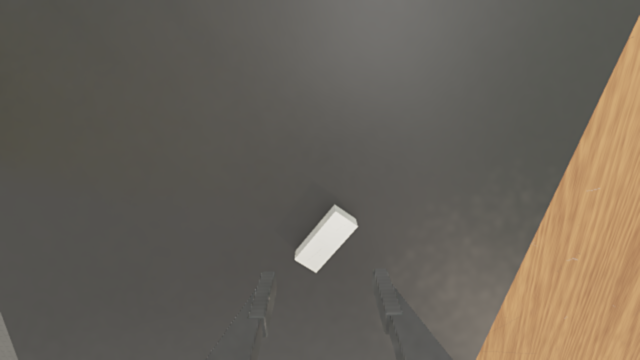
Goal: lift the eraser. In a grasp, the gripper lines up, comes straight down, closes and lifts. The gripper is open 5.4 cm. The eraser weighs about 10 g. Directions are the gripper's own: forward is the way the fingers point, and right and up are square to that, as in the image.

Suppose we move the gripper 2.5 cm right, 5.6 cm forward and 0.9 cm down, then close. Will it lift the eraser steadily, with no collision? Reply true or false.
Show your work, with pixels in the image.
Open fingertips: [320, 237] and [390, 235]
Their height above the table: 0.8 cm
Way in: a finger hits the eraser at [311, 239].
Answer: false
